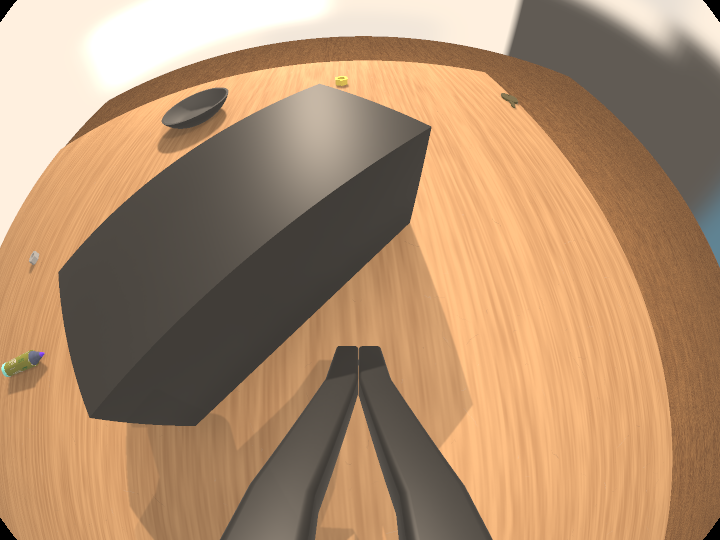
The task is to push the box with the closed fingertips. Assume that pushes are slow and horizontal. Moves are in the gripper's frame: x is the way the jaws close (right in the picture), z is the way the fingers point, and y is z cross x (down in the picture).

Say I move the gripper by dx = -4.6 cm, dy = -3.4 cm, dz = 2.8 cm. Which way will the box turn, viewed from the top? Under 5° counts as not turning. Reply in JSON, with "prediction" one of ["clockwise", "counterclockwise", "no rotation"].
{"prediction": "no rotation"}
